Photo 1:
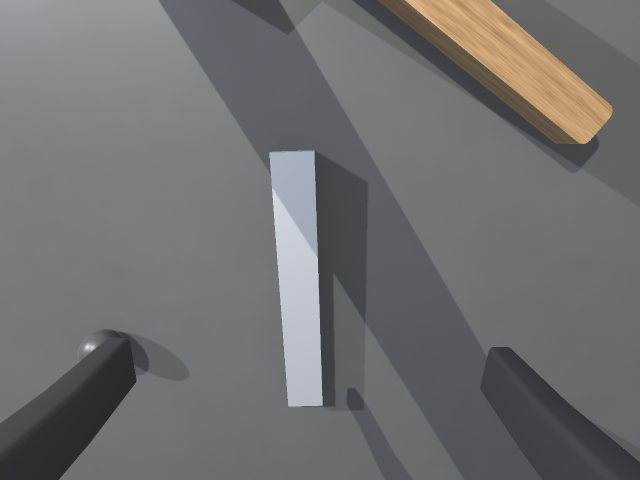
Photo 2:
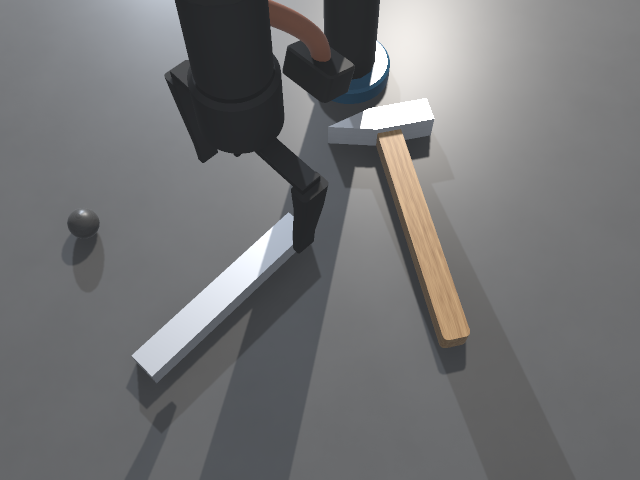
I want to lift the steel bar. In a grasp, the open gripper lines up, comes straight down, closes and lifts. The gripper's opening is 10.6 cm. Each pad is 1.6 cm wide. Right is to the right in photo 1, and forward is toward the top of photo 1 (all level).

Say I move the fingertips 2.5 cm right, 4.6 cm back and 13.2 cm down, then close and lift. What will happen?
It's held firmly, and lifts cleanly.
